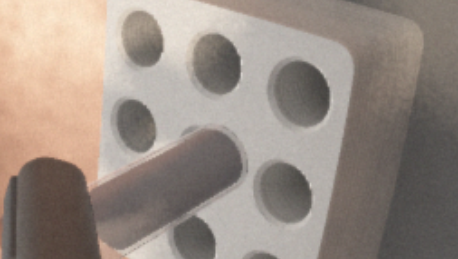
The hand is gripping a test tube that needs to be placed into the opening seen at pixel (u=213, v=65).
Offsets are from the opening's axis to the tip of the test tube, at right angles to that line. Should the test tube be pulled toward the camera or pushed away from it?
pushed
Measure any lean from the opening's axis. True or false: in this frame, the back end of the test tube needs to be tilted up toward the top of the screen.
True
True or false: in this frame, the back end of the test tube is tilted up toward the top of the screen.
False
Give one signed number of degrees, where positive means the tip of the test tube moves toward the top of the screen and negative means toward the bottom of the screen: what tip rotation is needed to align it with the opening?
-5
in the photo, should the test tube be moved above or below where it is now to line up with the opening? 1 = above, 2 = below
1
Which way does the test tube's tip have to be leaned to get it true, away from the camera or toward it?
Away
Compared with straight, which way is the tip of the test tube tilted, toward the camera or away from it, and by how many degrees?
Toward the camera, 3°
